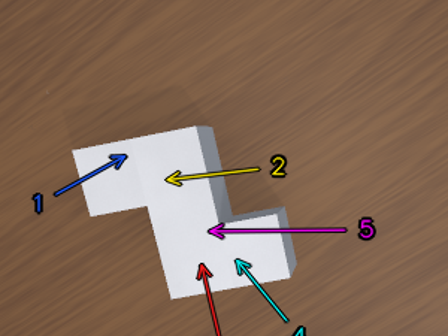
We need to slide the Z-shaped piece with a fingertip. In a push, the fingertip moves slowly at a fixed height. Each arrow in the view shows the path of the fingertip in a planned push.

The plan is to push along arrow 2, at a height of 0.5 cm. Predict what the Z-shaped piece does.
It slides, and turns counterclockwise by about 25° (seen from above).
